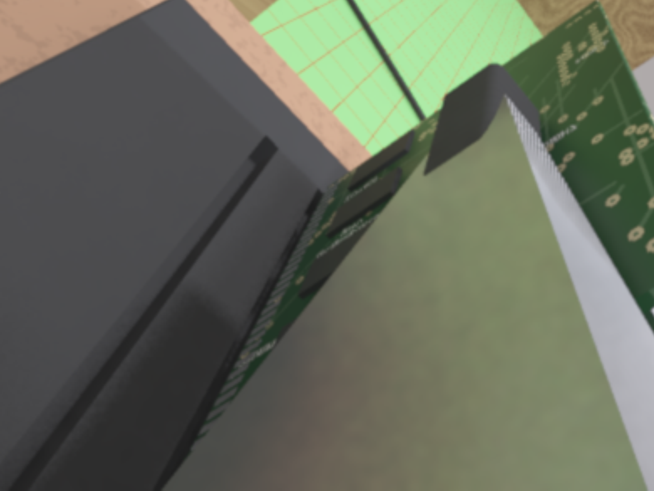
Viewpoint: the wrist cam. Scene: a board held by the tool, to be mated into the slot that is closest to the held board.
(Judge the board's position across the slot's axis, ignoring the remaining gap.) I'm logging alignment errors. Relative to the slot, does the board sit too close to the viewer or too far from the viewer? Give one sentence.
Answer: It sits too far from the viewer.
